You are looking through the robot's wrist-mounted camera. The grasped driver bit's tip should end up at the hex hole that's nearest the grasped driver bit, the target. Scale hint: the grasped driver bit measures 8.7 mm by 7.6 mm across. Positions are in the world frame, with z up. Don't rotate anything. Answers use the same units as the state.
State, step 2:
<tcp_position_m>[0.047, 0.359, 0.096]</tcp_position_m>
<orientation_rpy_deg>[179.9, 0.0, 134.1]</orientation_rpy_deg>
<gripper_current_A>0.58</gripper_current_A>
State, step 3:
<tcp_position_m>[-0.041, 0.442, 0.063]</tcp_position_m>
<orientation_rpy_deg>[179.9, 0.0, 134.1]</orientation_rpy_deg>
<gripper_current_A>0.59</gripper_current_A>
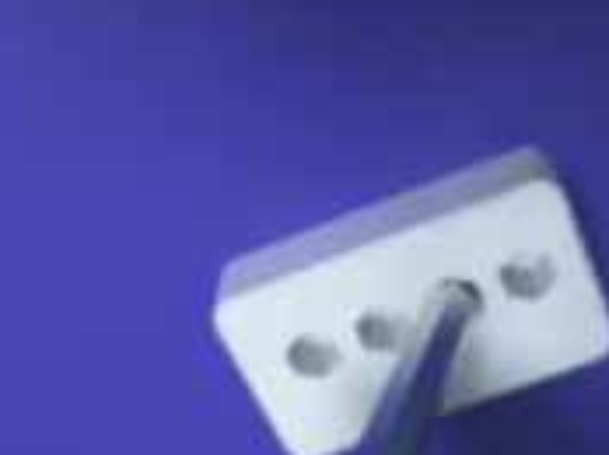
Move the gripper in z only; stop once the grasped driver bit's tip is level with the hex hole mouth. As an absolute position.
[-0.041, 0.442, 0.062]

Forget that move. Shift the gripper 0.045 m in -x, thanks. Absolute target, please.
[-0.086, 0.442, 0.063]

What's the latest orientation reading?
[179.9, 0.0, 134.1]

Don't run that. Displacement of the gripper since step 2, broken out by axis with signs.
[-0.088, 0.083, -0.033]
